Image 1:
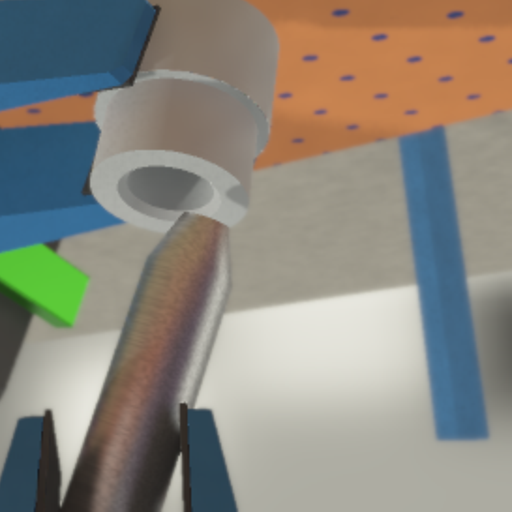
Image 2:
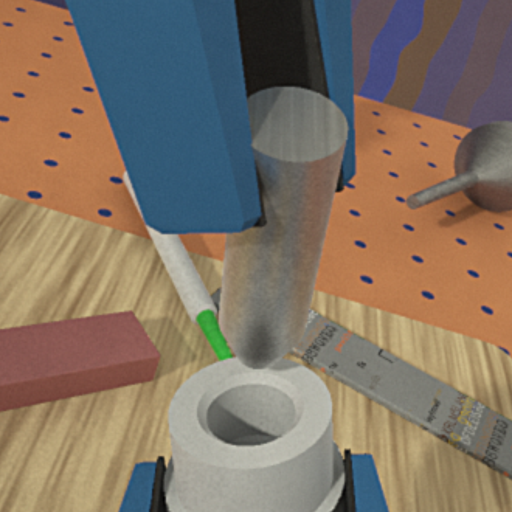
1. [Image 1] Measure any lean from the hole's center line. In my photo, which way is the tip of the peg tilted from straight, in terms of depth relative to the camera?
Toward the camera
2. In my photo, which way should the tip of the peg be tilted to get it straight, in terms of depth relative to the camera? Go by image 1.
Away from the camera
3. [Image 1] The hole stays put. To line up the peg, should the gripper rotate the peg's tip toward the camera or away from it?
Rotate the tip 19° away from the camera.
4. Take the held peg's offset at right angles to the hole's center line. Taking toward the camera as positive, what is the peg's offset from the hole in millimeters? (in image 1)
3 mm
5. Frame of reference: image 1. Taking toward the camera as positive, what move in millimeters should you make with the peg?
-3 mm
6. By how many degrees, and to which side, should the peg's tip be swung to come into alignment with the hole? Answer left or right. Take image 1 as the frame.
9 degrees, left
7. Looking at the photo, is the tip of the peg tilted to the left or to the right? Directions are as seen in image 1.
To the right.
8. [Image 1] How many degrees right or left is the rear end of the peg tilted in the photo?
9° left.
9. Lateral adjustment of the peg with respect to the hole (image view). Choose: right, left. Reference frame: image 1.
Left
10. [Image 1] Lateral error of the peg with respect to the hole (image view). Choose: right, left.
Right
